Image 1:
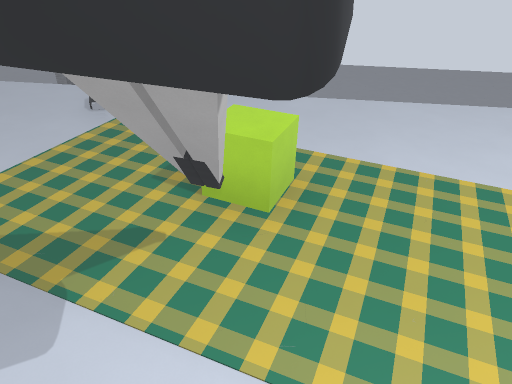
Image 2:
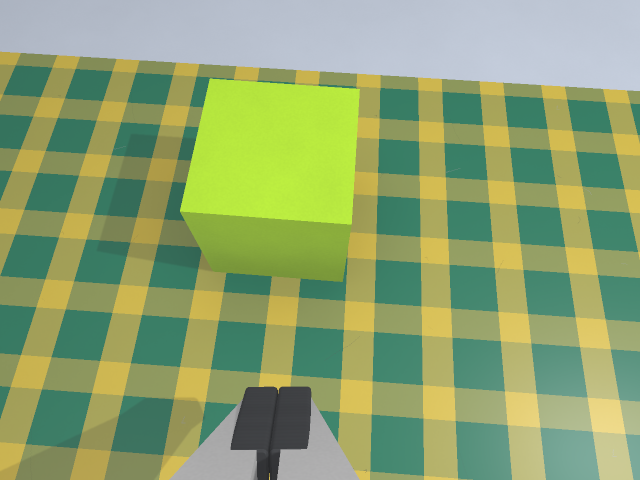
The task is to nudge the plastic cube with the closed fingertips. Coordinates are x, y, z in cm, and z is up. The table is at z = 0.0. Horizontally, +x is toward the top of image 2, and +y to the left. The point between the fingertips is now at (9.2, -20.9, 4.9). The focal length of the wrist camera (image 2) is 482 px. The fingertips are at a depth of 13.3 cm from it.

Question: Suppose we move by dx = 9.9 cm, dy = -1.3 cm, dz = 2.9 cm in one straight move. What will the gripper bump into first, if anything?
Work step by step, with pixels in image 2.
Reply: Path of the gripper's tip: (278, 399) to (325, 48)
Height above the table: 4.9 cm to 7.8 cm
Nothing is in the way.
Answer: Nothing

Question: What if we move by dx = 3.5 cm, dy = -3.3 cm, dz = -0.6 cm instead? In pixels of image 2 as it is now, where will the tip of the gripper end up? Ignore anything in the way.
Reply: (388, 287)

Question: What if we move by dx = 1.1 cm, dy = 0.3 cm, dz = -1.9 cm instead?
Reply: (273, 371)
